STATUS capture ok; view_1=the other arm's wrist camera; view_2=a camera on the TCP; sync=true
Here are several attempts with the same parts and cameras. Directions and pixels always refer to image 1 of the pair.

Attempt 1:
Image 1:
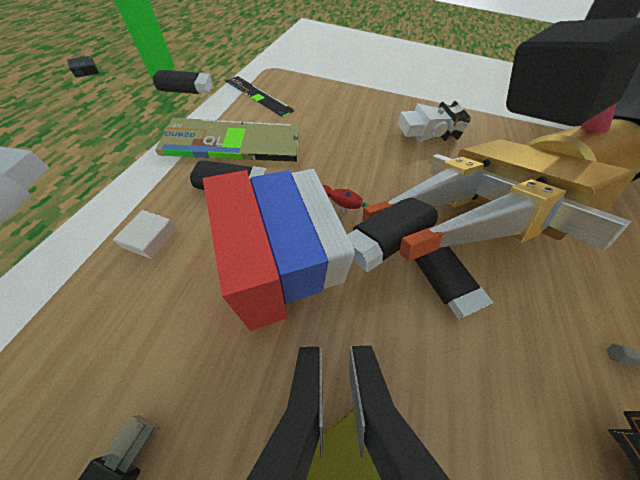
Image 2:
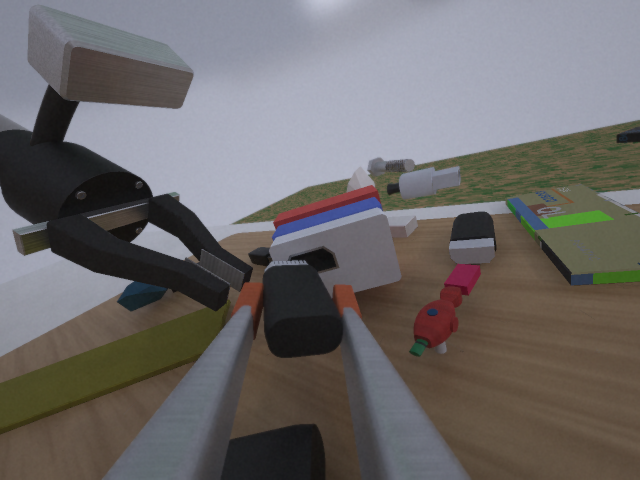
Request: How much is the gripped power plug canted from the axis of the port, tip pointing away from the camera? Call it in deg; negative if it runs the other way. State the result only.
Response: -7
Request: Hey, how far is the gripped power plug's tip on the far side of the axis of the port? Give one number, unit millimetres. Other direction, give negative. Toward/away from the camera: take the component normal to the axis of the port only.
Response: -5.3
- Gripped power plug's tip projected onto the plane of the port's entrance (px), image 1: (345, 254)
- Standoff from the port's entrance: 3.3 mm

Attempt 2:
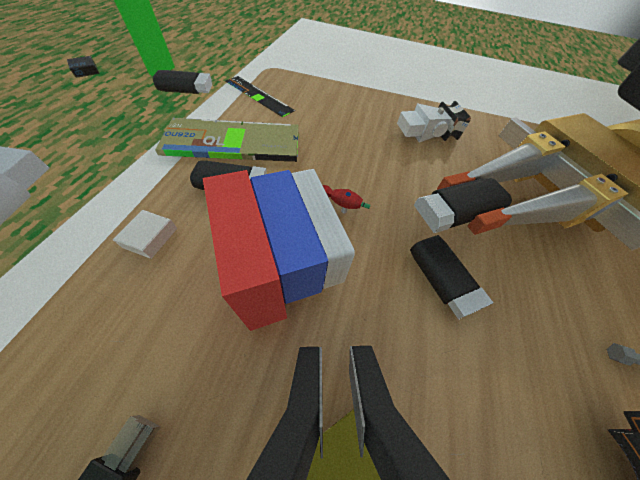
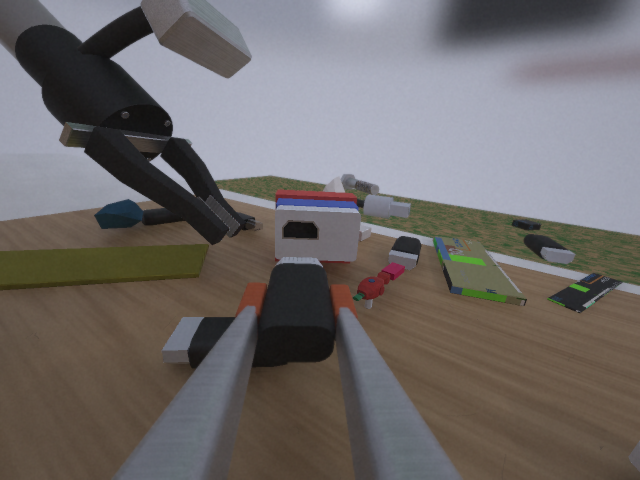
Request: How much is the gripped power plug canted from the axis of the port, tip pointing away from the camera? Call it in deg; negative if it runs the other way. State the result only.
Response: 0
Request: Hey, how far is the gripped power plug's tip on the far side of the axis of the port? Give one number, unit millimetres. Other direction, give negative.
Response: 0.0
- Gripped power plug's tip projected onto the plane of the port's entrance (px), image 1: (337, 238)
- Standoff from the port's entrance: 54.8 mm

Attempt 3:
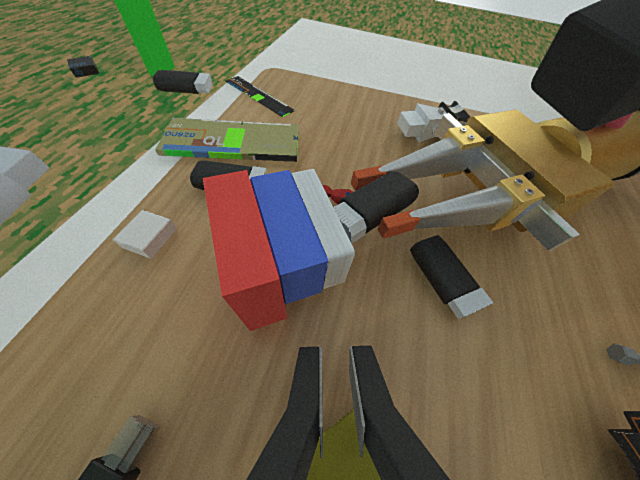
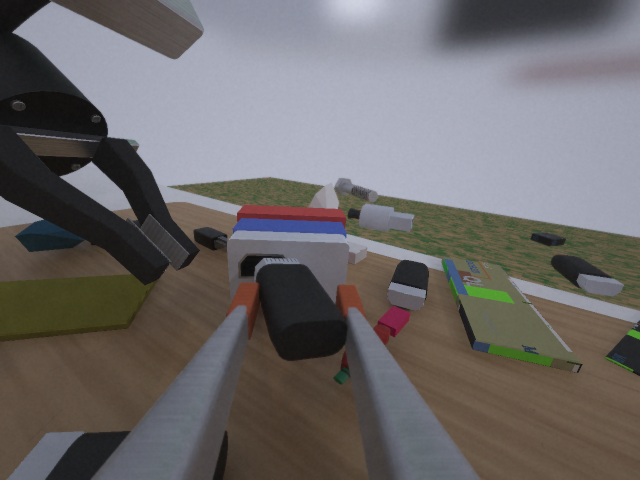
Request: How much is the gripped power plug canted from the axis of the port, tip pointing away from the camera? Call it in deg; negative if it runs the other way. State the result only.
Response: -8
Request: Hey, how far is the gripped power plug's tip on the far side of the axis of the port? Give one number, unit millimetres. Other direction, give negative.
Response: 3.0
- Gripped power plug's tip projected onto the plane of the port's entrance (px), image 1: (332, 226)
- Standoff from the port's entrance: 3.2 mm
